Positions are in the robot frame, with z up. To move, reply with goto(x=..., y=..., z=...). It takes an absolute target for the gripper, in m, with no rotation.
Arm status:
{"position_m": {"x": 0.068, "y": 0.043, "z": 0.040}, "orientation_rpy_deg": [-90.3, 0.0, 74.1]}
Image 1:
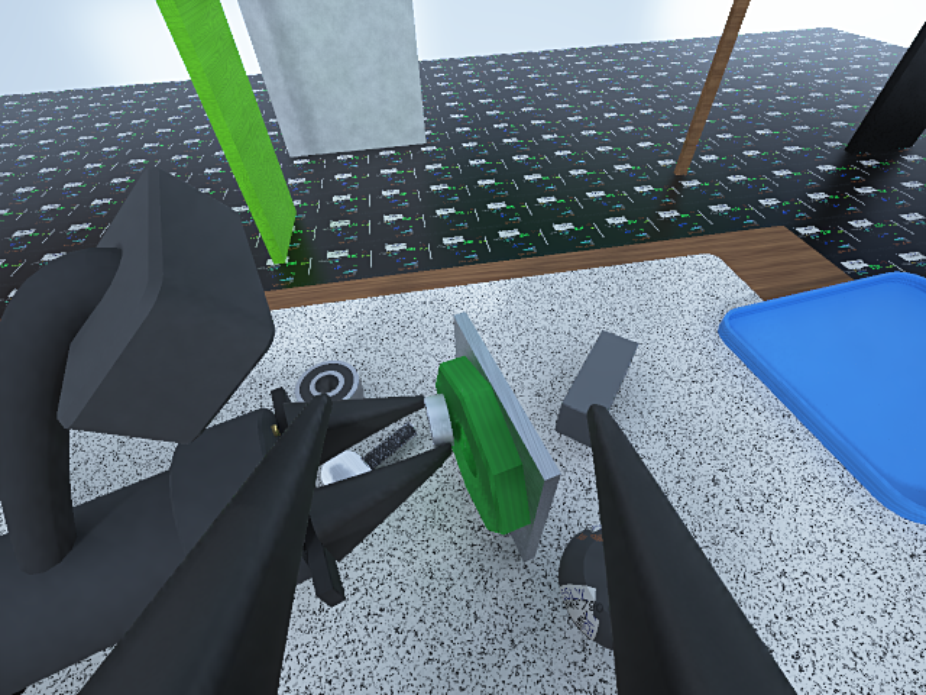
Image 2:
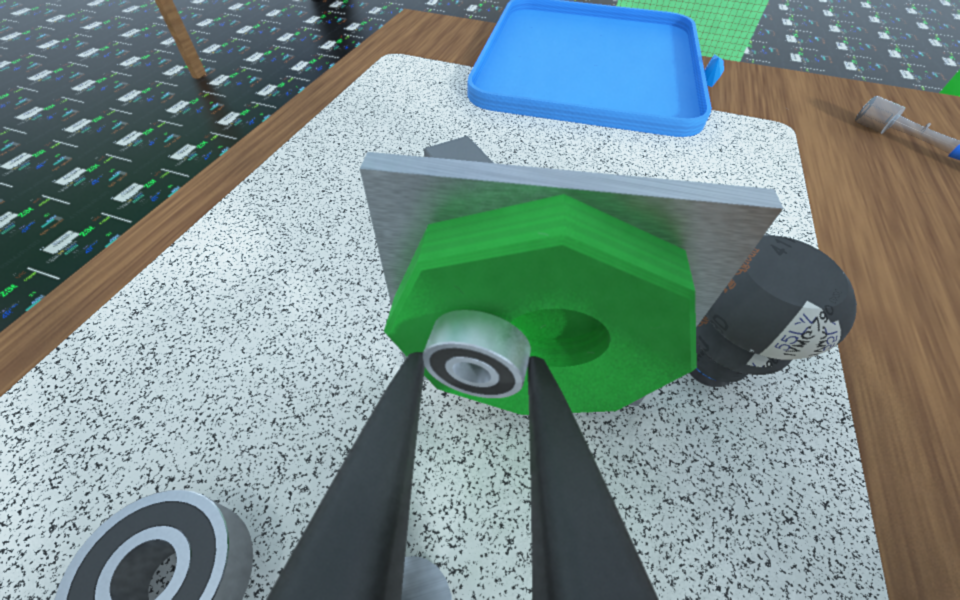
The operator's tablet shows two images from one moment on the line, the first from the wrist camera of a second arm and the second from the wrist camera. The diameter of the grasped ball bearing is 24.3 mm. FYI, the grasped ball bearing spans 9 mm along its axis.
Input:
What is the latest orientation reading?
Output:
[-90.3, 0.0, 74.1]
